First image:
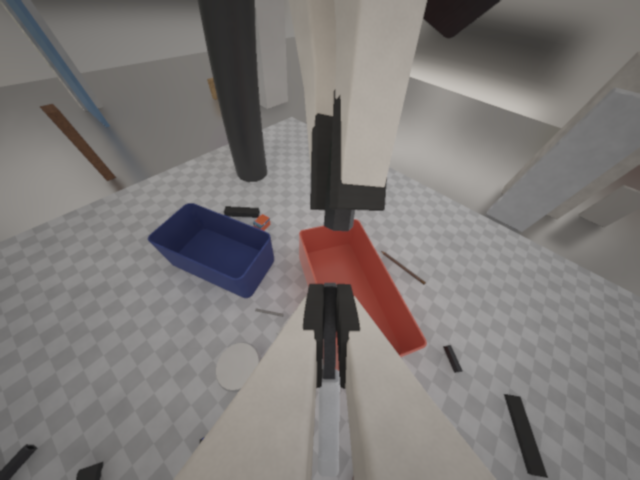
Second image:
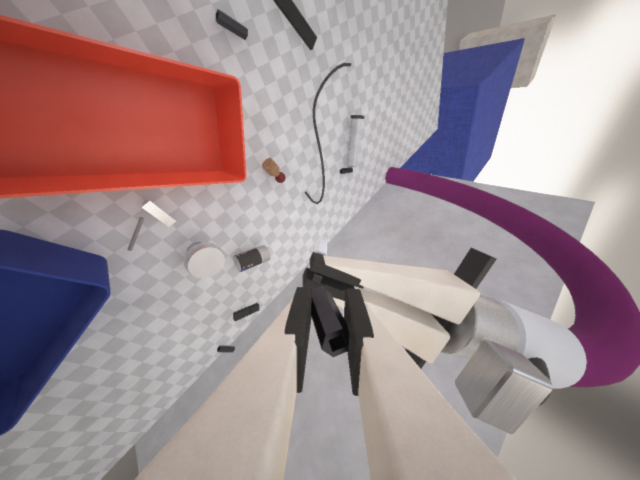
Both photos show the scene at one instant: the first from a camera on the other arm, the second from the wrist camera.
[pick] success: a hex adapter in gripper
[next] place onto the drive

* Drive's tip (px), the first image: [330, 284]
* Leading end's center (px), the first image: [338, 227]
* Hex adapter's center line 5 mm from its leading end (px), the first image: [339, 216]
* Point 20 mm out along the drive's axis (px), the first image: [330, 244]
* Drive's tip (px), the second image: [316, 279]
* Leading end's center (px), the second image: [318, 296]
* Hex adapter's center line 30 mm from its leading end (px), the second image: [333, 332]
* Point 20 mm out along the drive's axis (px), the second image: [314, 293]
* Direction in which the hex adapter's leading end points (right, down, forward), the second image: [-0.22, -0.27, 0.94]
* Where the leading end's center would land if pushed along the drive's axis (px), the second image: [320, 276]
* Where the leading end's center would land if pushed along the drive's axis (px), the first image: [337, 285]
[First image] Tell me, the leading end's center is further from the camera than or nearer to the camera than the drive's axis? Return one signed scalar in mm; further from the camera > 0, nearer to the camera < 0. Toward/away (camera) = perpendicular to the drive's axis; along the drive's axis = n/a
-1
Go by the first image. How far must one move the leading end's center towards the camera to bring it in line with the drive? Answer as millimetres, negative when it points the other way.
-1
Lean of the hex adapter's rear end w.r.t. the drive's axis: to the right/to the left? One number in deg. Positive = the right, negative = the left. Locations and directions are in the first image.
+5
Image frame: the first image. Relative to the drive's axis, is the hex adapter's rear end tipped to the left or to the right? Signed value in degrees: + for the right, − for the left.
+5
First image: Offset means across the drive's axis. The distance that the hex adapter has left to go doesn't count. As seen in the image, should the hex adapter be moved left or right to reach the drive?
Left
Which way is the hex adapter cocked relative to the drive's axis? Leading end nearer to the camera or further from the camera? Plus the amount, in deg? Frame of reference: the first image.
Further, 15°
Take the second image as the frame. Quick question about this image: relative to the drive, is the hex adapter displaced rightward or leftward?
It's displaced rightward.
